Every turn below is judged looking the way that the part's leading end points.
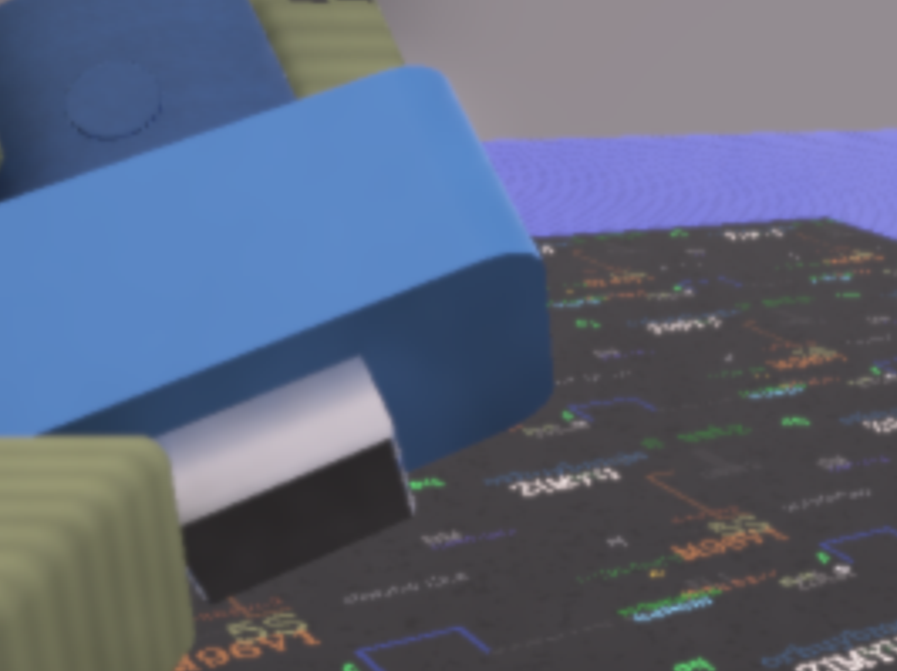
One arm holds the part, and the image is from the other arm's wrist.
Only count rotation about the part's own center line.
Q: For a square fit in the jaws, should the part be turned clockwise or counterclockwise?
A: Counterclockwise

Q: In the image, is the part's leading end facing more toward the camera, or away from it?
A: Toward

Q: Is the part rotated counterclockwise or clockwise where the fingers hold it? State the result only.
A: Clockwise
